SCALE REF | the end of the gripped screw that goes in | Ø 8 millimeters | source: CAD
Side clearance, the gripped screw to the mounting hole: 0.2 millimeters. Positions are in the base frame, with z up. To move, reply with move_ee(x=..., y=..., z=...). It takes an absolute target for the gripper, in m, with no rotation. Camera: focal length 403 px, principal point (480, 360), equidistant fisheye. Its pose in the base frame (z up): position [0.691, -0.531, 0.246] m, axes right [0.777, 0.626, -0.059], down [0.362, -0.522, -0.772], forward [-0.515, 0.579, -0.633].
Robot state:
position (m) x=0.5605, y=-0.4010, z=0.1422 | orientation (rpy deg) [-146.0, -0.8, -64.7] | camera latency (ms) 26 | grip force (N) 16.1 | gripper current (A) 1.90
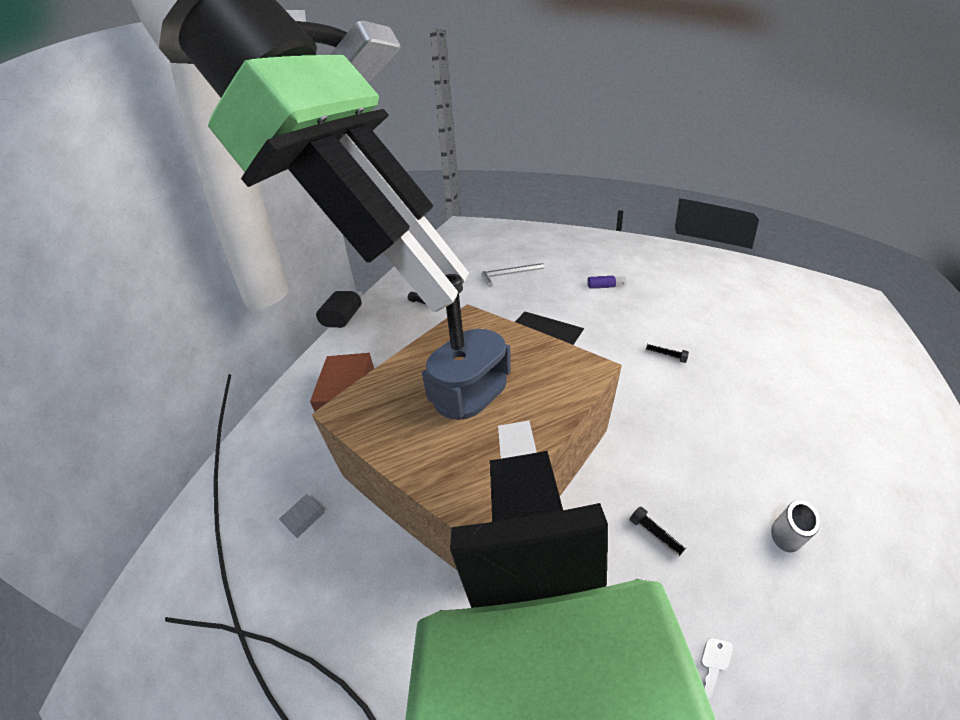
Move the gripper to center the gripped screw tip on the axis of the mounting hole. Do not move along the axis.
move_ee(x=0.5605, y=-0.4010, z=0.1422)
